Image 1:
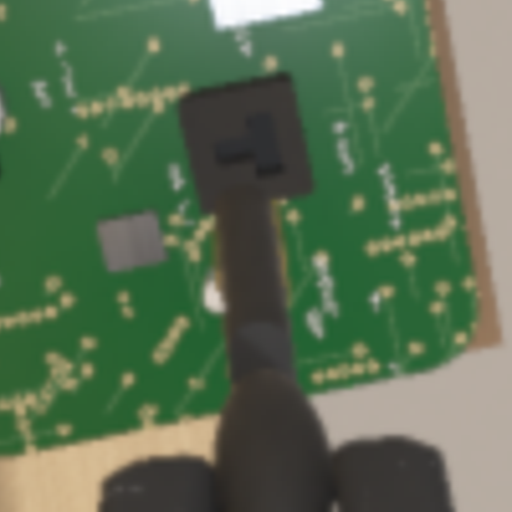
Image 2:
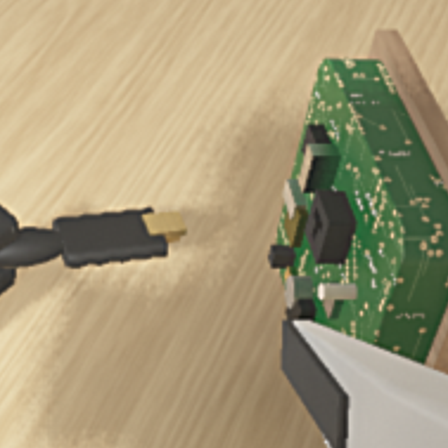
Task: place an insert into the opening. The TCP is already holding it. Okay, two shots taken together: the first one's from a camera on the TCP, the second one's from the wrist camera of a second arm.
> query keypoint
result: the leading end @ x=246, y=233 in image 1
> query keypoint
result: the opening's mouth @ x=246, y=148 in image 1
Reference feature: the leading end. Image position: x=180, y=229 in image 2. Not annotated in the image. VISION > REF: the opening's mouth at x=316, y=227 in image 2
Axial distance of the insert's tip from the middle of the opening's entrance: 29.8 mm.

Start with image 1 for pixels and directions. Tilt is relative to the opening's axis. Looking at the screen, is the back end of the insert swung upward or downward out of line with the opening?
downward
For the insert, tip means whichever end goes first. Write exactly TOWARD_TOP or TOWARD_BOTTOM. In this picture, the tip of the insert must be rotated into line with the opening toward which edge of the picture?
TOWARD_BOTTOM
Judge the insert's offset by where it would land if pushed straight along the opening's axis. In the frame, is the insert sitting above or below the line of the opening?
Below
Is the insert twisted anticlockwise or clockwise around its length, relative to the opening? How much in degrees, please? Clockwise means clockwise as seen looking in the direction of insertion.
7 degrees clockwise
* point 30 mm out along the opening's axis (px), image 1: x=243, y=217
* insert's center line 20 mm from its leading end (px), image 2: x=91, y=239
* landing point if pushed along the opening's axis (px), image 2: x=317, y=231
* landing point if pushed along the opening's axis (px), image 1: x=248, y=162
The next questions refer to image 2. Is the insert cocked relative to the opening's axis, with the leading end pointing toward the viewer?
no
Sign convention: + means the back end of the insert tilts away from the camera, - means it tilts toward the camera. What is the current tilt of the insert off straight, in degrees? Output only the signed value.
-10
